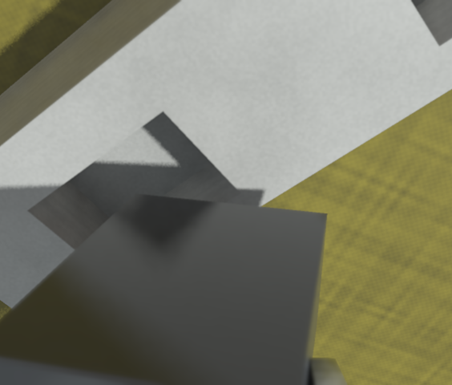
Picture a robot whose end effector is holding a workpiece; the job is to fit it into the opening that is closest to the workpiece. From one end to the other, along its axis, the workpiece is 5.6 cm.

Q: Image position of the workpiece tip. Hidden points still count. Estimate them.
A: [226, 258]

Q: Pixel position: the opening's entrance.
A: [132, 202]

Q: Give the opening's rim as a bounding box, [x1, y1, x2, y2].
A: [27, 111, 240, 277]

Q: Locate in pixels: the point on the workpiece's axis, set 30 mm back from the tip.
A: [185, 342]

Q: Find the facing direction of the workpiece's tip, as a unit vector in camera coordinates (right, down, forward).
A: [0.21, -0.30, 0.93]

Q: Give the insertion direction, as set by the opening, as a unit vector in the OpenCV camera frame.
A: [0.00, -0.58, 0.81]

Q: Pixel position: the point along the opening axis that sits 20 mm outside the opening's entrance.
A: [120, 269]

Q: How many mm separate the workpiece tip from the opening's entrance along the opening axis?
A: 14 mm

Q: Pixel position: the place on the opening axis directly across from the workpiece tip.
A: [125, 245]

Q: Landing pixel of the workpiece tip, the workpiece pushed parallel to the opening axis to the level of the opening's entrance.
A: [225, 214]

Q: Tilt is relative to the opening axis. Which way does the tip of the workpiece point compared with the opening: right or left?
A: Right

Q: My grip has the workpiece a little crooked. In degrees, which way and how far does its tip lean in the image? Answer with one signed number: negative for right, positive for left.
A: -14°

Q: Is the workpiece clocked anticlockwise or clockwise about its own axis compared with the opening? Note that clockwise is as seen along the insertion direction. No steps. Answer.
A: Clockwise

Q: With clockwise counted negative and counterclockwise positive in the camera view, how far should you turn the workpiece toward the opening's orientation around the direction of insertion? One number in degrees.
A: +38°

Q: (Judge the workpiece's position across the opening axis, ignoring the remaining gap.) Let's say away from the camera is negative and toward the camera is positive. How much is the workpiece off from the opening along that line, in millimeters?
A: -1 mm

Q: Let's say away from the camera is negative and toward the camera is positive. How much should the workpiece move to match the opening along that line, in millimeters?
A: +1 mm

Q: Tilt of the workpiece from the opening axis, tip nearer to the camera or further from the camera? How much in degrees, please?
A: Further, 16°

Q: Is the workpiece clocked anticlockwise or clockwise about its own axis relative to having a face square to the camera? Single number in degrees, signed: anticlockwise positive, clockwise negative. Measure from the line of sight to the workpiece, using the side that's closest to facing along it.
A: 22
